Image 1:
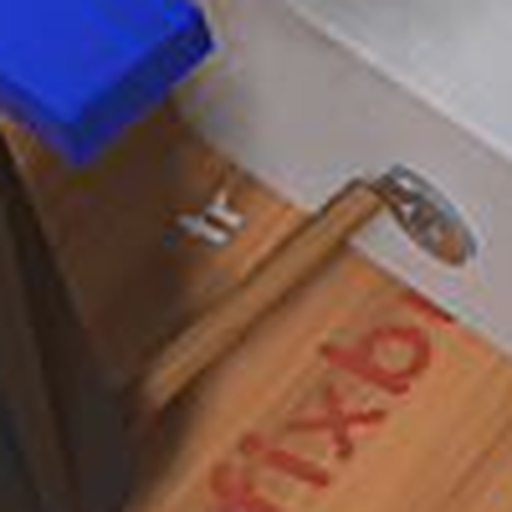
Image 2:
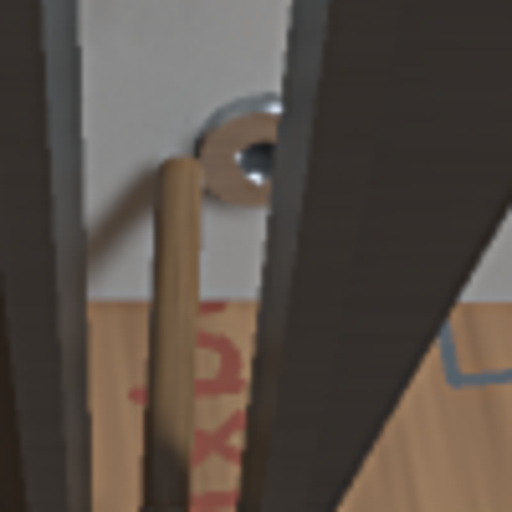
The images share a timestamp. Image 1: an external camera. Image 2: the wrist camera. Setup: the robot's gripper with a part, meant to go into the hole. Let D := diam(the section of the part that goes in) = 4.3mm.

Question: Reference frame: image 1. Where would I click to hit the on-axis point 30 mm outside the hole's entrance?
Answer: x=204, y=417
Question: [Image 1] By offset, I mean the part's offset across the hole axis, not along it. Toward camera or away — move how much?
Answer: 4.7 mm toward the camera.
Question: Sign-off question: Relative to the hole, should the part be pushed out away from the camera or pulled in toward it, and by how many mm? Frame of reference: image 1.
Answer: In toward the camera, 4.7 mm
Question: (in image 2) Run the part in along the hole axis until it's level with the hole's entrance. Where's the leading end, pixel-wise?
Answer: x=180, y=167
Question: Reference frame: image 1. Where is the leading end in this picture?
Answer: x=369, y=191
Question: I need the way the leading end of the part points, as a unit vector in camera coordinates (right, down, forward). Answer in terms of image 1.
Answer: [0.63, -0.63, 0.46]
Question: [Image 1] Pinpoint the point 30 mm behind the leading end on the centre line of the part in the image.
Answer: x=154, y=384
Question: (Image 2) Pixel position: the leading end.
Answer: x=180, y=168
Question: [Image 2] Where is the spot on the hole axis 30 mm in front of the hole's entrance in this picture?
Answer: x=258, y=442
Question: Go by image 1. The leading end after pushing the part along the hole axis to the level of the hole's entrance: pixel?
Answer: x=370, y=190
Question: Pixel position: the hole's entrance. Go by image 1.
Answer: x=419, y=222
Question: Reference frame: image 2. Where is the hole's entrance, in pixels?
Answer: x=263, y=161
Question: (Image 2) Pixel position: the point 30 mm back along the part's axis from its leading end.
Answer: x=167, y=448
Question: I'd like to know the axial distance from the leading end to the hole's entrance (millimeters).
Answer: 0.2 mm
